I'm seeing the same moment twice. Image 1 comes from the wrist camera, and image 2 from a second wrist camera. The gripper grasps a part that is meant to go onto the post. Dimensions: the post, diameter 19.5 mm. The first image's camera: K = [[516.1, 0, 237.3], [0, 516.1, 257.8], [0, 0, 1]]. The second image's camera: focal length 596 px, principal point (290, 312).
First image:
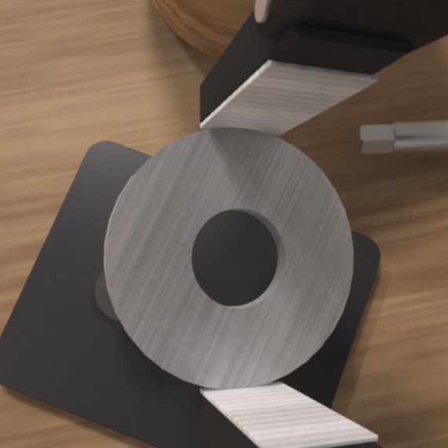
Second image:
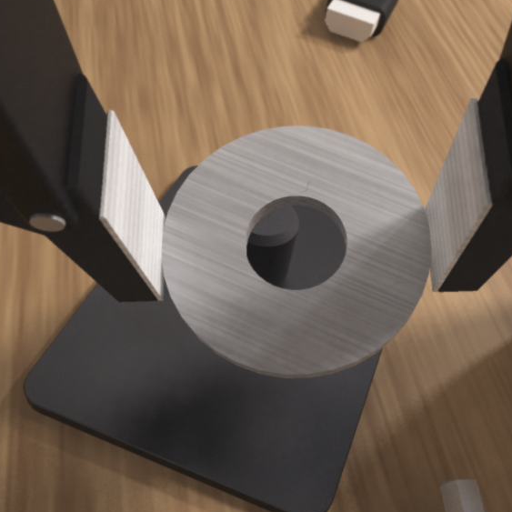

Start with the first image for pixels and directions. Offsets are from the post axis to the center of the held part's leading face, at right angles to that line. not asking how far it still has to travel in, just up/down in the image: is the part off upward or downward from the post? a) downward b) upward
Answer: b
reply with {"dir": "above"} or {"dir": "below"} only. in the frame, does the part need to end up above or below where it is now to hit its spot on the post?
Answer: {"dir": "below"}
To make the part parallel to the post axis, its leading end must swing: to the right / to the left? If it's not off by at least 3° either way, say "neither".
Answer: right
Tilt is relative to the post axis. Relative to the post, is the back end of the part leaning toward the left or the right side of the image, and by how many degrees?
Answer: Toward the right side, 18 degrees
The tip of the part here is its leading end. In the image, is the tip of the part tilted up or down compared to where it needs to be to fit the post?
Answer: up
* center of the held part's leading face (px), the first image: (233, 258)
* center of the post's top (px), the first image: (125, 290)
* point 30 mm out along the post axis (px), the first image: (95, 270)
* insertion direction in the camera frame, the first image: [-0.02, 0.19, 0.98]
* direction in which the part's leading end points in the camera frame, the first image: [-0.33, 0.00, 0.94]
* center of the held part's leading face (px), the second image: (296, 249)
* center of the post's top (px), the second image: (264, 213)
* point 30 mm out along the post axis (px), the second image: (280, 117)
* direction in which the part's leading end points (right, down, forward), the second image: [0.02, 0.30, 0.95]
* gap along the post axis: 16.8 mm
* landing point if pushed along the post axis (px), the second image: (284, 296)
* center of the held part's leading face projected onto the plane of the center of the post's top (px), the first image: (232, 270)
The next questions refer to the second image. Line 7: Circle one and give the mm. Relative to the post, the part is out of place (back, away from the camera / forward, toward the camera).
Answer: Forward, toward the camera, 25.9 mm
